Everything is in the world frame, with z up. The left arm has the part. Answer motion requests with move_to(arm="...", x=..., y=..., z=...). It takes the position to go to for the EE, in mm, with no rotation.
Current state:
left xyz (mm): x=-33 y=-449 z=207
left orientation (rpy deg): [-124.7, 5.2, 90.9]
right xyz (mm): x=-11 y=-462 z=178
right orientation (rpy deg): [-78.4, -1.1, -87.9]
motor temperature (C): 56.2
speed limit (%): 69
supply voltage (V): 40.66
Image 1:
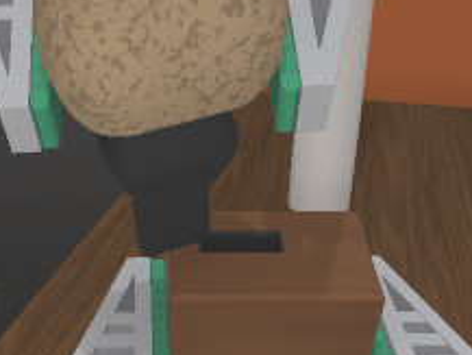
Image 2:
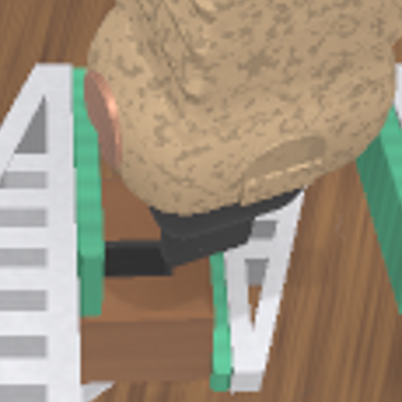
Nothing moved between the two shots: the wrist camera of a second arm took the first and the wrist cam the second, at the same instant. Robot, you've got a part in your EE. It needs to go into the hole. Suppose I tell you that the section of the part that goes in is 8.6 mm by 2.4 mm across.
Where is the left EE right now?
x=-33 y=-449 z=207
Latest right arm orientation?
[-78.4, -1.1, -87.9]
